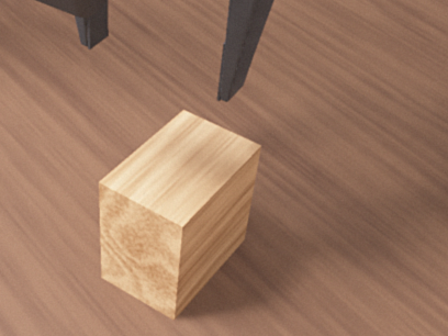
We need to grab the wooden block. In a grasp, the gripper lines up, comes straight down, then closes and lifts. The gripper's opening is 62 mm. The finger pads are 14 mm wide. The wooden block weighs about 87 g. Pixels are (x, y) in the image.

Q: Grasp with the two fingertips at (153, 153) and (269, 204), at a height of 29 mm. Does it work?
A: Yes
